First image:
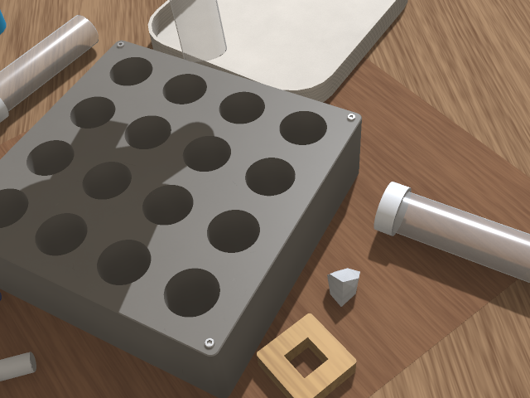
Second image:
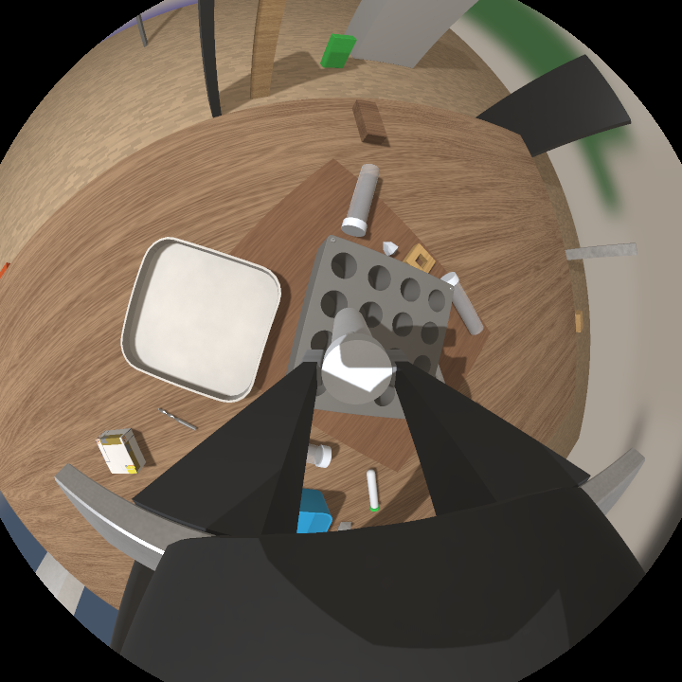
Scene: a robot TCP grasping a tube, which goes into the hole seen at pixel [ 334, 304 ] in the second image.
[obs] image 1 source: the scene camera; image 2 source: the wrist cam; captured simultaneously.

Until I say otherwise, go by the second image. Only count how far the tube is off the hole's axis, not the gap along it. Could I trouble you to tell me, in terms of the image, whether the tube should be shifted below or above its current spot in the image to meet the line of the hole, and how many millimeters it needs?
Above, 16 mm
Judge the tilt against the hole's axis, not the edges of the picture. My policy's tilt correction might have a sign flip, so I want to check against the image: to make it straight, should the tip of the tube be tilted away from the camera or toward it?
The tip should be tilted toward the camera.
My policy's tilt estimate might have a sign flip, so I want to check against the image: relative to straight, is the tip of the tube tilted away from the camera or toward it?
The tip is tilted away from the camera.
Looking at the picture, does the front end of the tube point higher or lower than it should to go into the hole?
higher
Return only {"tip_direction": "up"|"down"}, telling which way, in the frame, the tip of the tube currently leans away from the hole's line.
{"tip_direction": "up"}
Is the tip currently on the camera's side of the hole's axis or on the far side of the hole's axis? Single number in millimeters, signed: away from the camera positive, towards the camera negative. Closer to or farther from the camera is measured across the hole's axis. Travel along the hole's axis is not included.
+1
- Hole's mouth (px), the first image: (241, 107)
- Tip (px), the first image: (205, 54)
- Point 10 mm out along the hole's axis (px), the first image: (240, 94)
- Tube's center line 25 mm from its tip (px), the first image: (195, 8)
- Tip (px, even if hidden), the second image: (349, 322)
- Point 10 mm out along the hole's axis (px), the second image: (337, 303)
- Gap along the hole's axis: 38 mm
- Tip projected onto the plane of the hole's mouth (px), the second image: (335, 321)
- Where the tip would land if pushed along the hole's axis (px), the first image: (214, 106)
